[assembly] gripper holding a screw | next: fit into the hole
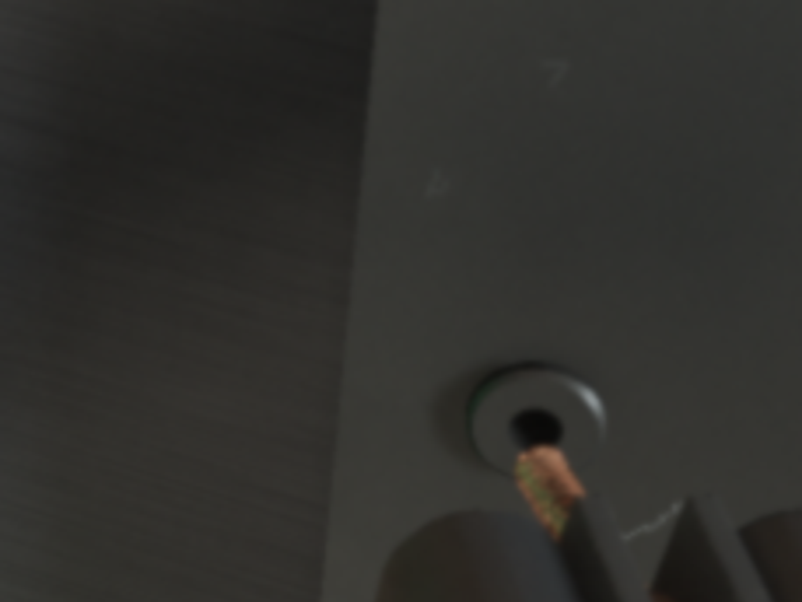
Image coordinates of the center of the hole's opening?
[535, 430]

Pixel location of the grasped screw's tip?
[538, 467]

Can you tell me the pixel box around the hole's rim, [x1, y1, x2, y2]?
[507, 407, 563, 452]

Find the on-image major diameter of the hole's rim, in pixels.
56

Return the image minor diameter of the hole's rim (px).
44

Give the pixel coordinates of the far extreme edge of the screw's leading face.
[538, 488]

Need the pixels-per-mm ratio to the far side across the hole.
13.4

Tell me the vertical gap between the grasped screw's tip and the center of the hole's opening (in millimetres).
8.3

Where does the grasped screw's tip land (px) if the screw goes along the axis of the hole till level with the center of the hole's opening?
[537, 396]

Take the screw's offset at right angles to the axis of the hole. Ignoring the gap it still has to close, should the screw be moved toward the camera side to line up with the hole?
No

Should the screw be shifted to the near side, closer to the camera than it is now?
No

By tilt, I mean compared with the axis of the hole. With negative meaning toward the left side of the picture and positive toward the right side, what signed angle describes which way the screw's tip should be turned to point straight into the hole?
+18°

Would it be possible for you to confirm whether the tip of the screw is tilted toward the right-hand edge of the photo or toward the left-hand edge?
It is tilted toward the left-hand edge.
